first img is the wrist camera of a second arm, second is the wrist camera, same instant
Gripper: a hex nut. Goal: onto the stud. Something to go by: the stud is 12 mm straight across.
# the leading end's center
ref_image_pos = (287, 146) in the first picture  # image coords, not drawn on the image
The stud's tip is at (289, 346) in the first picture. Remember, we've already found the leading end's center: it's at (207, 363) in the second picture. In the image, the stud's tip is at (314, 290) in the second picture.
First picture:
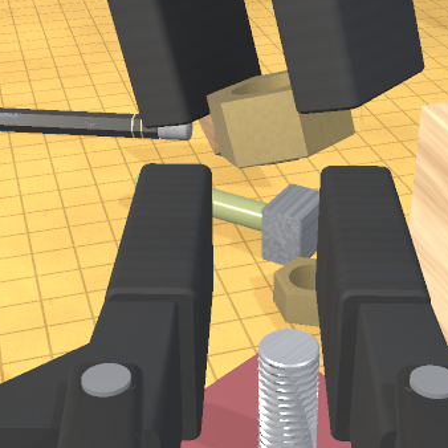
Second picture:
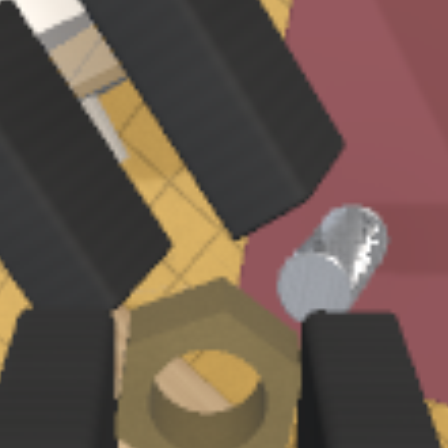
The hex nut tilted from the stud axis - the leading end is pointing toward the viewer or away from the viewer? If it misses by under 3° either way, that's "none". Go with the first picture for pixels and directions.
toward
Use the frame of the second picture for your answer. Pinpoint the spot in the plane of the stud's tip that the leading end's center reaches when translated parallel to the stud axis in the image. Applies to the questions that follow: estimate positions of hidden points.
(301, 254)
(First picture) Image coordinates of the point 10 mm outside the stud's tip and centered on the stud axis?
(290, 303)
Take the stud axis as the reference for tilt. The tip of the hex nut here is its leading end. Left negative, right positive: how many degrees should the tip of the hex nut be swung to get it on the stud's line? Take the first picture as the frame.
-13.9°
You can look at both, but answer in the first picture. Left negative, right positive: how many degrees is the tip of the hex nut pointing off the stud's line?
13.9°
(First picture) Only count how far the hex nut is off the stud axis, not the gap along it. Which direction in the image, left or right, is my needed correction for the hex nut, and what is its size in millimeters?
Right, 1.0 mm
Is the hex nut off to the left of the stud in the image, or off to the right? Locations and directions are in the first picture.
It's off to the left.
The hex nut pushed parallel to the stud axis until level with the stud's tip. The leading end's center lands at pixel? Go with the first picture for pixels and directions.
(283, 365)
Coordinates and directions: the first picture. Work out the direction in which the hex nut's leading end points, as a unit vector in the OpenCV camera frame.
[0.23, 0.92, 0.33]
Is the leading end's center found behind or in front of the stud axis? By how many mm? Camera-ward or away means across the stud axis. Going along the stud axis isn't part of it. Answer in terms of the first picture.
in front, 5.6 mm
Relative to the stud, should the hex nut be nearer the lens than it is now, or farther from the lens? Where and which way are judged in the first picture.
Farther
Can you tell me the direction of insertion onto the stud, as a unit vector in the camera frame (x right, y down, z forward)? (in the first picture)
[-0.01, 0.84, 0.54]
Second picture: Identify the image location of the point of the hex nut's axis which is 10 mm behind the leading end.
(207, 403)
